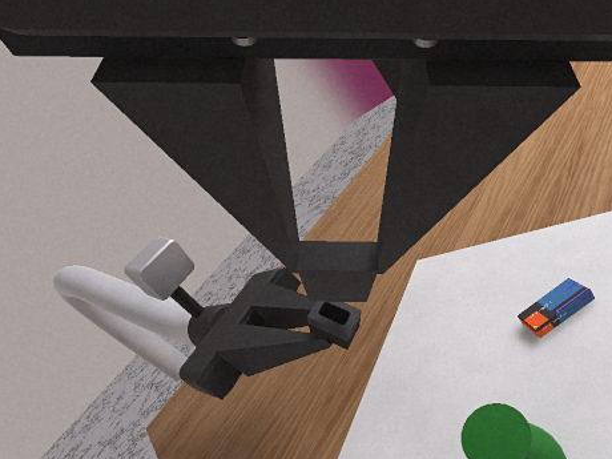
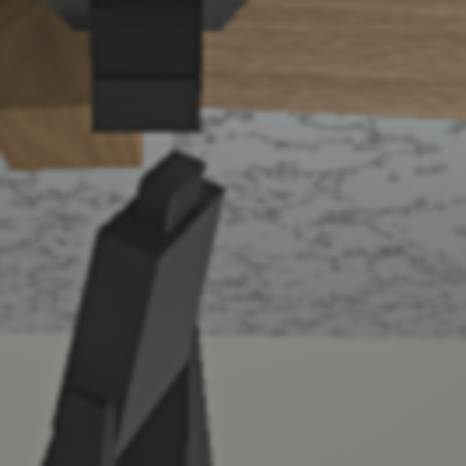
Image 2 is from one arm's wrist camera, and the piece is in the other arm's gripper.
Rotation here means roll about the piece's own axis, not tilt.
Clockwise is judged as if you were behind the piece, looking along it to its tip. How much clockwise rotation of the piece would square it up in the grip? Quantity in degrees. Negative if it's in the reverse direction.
0
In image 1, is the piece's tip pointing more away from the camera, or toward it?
Away
